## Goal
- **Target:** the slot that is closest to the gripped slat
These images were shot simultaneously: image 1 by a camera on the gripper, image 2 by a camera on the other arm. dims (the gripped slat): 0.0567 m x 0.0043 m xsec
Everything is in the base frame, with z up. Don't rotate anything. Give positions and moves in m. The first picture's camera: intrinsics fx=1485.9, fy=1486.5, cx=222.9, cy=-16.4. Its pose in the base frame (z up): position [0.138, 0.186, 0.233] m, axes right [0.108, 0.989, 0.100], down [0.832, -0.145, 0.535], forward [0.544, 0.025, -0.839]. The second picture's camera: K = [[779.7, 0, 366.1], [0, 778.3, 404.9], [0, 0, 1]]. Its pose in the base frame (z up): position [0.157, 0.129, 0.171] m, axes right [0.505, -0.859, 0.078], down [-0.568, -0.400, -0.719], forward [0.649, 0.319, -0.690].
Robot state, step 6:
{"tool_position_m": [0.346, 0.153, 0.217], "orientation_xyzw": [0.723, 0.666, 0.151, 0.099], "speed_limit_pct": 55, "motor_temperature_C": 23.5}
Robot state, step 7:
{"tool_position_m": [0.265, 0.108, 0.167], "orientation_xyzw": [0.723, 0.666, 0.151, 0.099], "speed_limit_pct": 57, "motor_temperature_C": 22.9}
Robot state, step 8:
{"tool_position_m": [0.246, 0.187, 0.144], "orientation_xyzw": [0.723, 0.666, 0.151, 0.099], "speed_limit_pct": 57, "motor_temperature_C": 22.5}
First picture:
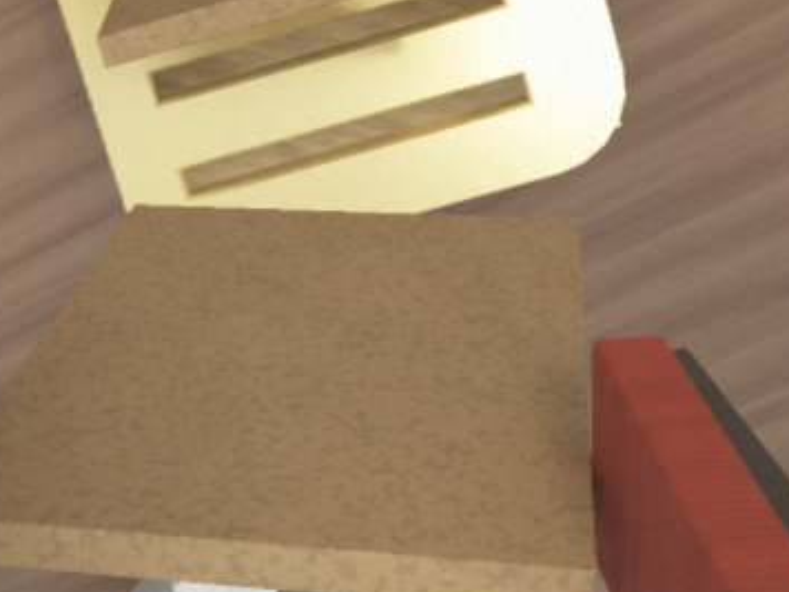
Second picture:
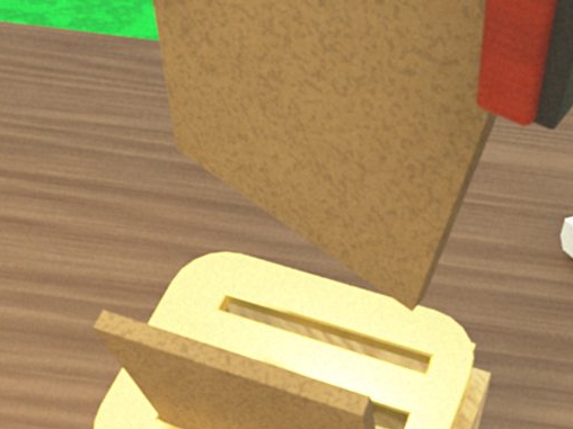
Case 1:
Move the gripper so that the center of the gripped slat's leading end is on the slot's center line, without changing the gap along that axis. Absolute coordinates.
[0.249, 0.191, 0.146]
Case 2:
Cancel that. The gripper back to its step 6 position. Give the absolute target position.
[0.346, 0.153, 0.217]
